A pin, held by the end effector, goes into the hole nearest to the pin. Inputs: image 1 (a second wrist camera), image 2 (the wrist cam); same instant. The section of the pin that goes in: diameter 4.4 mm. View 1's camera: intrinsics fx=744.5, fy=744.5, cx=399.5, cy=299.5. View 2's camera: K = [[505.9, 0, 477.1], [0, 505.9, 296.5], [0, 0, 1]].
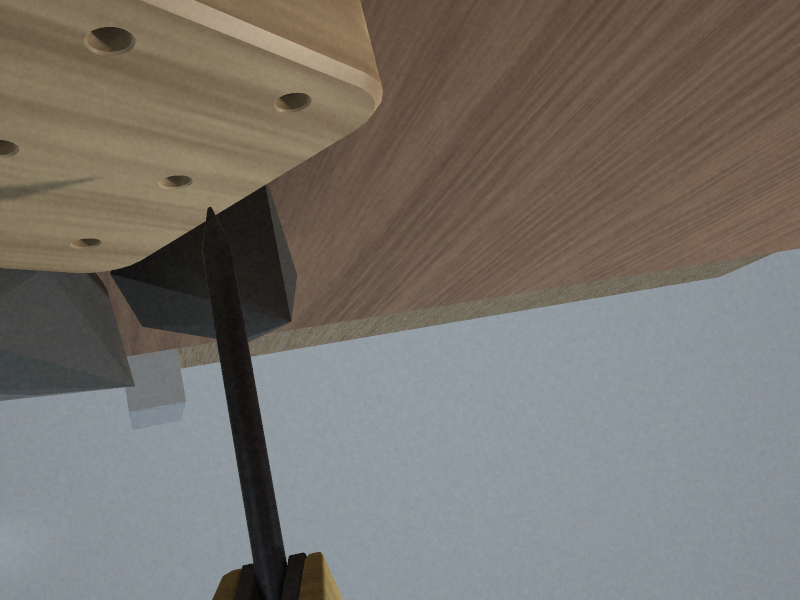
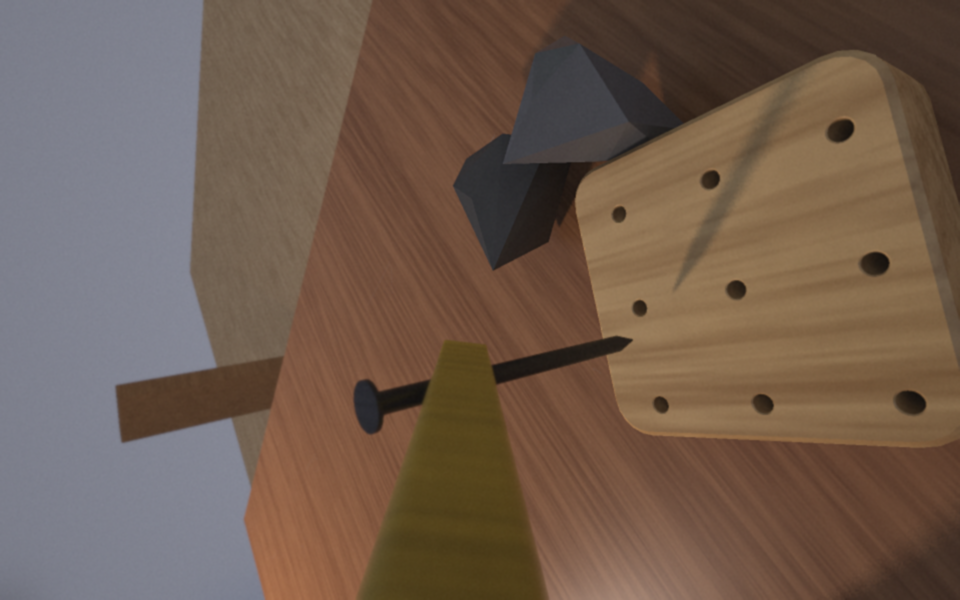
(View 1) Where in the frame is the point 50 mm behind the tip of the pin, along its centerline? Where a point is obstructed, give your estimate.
[267, 546]
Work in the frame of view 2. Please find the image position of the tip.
[632, 340]
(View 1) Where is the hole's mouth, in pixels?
[175, 182]
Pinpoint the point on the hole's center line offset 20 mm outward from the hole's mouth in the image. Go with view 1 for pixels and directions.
[196, 300]
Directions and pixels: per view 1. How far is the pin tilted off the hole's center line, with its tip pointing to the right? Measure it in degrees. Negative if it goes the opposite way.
+1
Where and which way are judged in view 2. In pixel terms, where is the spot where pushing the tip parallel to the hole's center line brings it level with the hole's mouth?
[648, 335]
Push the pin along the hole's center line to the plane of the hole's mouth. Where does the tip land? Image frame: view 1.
[200, 160]
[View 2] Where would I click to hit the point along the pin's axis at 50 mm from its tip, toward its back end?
[492, 375]
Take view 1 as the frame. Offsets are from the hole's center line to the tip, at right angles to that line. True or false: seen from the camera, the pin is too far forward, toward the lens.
True
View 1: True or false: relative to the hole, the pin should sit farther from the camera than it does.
True
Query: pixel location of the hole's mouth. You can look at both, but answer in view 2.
[639, 307]
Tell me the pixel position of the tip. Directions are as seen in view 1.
[209, 207]
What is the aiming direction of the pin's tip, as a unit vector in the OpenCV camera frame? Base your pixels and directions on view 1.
[-0.21, -0.95, 0.22]
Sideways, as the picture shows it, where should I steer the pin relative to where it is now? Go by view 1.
Further left
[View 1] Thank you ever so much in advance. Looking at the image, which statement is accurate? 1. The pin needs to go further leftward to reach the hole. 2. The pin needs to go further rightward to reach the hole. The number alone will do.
1
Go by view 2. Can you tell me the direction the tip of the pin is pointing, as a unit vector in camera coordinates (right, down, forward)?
[0.78, -0.10, 0.62]
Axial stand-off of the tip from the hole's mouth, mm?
8 mm
